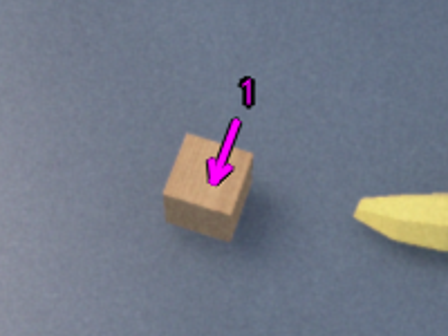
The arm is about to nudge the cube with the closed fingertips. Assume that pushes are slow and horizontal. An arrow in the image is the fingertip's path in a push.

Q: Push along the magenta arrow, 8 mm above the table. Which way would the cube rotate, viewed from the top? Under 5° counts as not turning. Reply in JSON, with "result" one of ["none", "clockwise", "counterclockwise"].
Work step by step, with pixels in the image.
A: The push goes from (236, 121) to (213, 181).
In the image, it goes mostly down.
The center of mass is at (208, 188). Projected to the push's height, it's at (208, 194).
The push's line passes through the center of mass.
Pushing down, through the center of mass, slides it with almost no turn.
Answer: {"result": "none"}
